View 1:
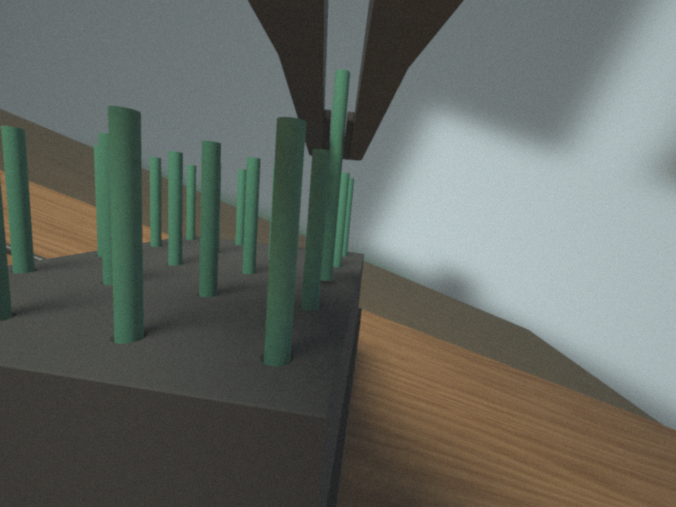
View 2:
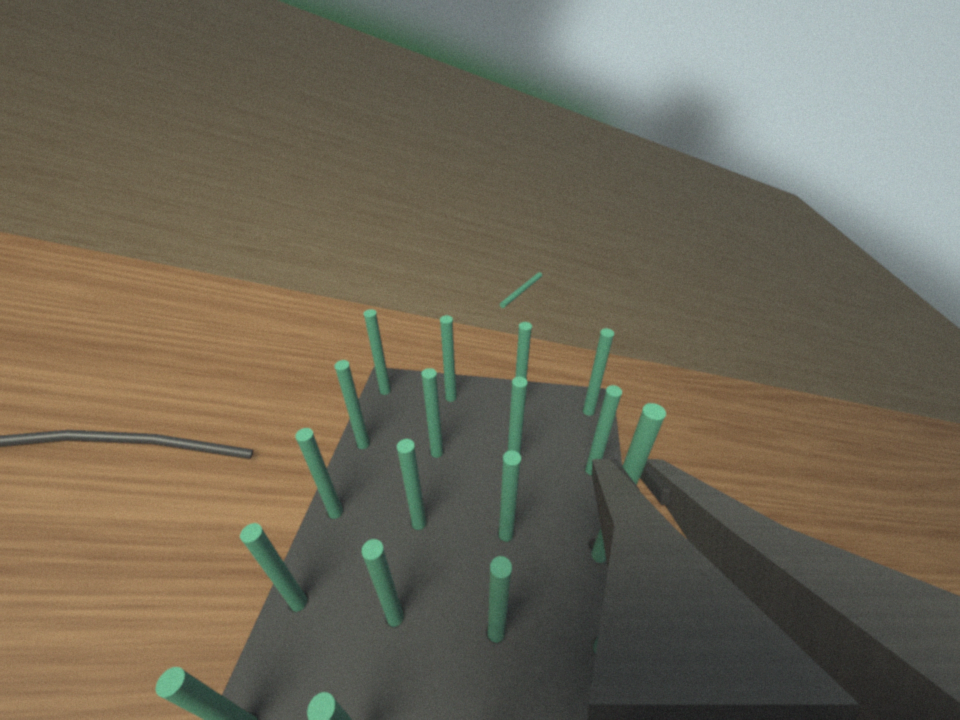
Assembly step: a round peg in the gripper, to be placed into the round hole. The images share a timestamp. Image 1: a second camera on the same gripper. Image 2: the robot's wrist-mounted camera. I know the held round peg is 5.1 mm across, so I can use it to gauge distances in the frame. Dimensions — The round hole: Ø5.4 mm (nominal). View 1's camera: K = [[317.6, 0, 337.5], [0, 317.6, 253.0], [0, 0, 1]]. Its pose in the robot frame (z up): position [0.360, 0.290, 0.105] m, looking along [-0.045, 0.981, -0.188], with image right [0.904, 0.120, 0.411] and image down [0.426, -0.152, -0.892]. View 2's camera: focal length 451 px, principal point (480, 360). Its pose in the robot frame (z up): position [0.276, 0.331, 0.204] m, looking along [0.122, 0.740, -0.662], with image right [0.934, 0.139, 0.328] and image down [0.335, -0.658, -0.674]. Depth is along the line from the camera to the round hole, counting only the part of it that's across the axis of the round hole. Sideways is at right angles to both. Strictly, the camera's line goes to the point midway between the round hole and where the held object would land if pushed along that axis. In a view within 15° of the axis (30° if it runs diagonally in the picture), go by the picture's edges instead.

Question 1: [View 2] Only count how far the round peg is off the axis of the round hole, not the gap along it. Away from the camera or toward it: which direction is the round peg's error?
Toward the camera.

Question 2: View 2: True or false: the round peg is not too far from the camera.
True

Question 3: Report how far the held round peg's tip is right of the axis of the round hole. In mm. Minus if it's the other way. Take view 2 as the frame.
2

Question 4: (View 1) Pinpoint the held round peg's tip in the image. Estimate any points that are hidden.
(325, 278)

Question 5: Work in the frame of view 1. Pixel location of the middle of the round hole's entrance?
(326, 281)

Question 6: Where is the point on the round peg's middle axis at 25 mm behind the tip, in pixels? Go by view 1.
(331, 212)

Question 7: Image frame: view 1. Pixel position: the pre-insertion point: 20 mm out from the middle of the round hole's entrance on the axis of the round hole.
(330, 230)

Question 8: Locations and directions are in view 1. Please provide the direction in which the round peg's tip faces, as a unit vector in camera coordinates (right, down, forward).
[-0.09, 0.98, 0.16]

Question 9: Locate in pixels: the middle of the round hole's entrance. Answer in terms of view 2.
(596, 544)

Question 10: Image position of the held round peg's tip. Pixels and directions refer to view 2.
(599, 555)

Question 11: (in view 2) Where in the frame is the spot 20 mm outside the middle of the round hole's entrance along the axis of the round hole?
(607, 515)

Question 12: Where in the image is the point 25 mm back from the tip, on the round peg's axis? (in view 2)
(613, 517)

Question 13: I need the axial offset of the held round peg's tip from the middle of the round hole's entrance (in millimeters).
2 mm

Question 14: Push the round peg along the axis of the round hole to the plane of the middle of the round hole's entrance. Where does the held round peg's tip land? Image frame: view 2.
(598, 557)

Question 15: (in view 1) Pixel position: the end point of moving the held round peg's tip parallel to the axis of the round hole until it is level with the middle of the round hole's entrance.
(324, 284)

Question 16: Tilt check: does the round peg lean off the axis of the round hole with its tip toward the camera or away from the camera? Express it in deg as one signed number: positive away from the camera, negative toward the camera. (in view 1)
0

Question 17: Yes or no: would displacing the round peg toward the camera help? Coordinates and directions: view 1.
No
